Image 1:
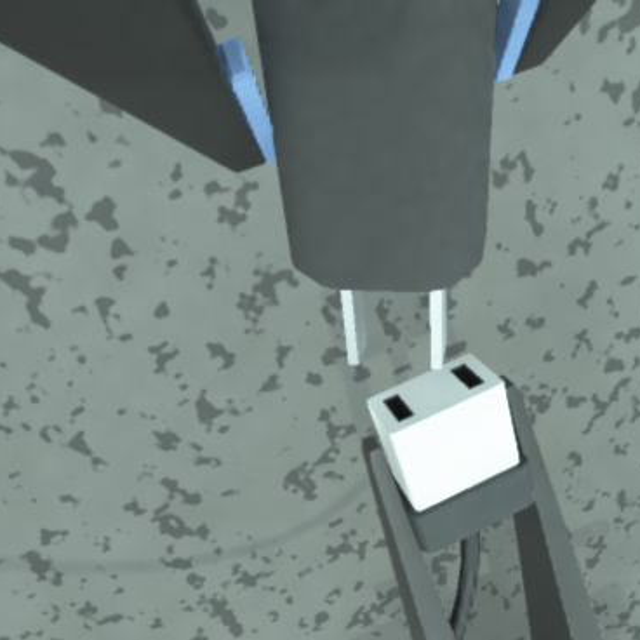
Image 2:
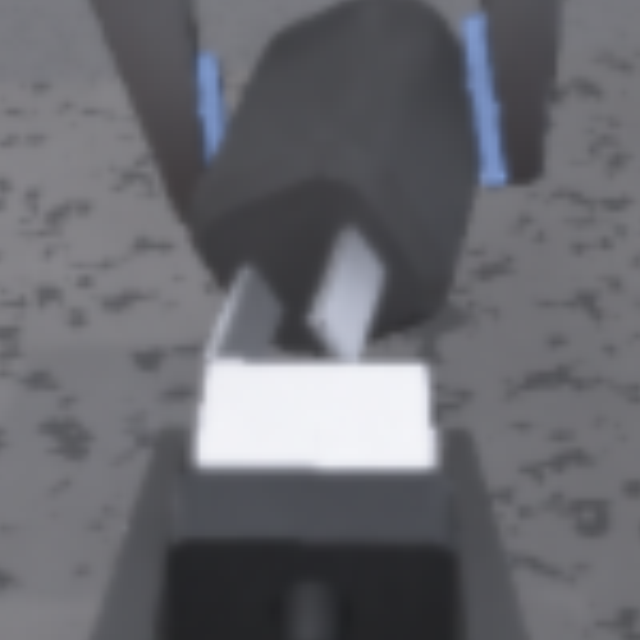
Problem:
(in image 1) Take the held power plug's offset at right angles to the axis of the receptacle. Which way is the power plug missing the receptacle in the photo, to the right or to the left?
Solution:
It's missing it to the left.

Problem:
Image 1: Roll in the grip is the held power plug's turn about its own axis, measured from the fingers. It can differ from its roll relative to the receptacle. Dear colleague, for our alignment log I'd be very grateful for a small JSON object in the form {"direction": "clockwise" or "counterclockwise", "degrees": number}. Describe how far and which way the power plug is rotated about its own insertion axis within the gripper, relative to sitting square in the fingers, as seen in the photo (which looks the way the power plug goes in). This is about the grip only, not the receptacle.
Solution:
{"direction": "clockwise", "degrees": 22}

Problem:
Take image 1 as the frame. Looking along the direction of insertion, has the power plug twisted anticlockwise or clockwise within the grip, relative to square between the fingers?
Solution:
clockwise

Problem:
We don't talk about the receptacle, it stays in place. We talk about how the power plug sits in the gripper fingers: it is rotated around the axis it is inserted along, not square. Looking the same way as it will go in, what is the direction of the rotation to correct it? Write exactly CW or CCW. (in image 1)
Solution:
CCW

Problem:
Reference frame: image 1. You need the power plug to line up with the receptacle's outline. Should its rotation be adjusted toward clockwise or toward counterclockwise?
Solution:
It should be adjusted toward counterclockwise.

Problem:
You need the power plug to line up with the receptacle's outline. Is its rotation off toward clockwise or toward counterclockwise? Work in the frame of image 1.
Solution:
It's off toward clockwise.

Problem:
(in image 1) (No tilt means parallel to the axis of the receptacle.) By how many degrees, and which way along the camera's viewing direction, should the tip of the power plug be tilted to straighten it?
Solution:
3° toward the camera

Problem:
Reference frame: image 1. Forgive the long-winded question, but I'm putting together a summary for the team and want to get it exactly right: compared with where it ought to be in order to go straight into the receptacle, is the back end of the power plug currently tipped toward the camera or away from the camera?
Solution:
Toward

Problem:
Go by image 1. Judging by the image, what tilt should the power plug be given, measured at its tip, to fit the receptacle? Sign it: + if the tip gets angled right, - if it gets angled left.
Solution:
13°

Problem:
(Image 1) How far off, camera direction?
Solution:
1.1 mm too close to the camera.
